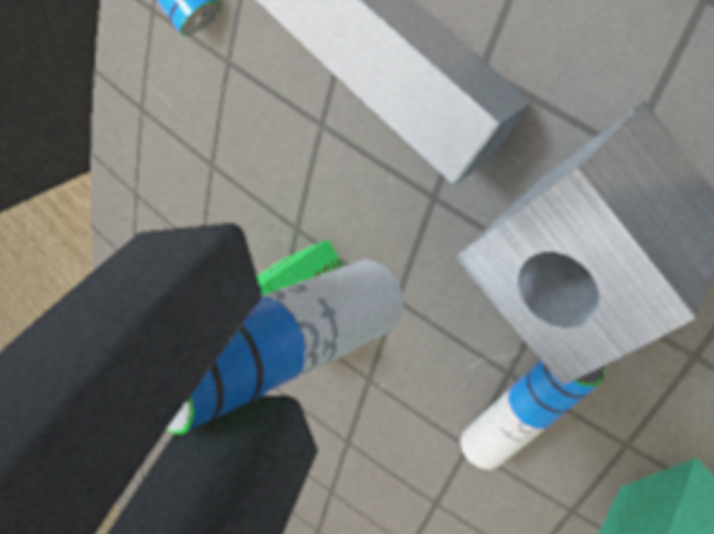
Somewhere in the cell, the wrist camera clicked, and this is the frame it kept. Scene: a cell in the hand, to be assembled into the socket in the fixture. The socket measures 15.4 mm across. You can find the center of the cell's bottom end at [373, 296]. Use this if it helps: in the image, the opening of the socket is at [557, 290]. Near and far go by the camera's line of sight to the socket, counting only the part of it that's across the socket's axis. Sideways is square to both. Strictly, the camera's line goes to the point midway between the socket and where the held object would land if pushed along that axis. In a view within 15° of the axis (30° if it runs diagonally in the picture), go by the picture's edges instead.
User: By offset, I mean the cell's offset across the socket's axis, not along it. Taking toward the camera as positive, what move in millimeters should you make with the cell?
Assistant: 25.2 mm
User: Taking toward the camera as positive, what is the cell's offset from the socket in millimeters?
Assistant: -25.2 mm
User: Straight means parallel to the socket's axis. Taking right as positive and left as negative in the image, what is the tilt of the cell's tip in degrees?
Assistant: 10°
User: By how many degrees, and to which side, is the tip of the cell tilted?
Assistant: 10° to the right
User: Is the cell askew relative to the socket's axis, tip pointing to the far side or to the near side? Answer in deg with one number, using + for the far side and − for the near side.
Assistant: +9
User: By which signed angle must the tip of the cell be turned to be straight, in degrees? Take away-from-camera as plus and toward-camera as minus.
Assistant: -9°
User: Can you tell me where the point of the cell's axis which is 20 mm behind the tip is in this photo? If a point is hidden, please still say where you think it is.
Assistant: [301, 327]
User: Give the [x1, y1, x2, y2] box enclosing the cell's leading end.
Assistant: [344, 259, 404, 332]
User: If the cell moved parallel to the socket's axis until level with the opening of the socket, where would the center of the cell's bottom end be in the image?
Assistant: [397, 276]
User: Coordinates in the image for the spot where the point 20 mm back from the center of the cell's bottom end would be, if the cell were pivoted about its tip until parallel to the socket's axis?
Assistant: [307, 352]
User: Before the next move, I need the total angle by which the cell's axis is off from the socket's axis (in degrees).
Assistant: 14
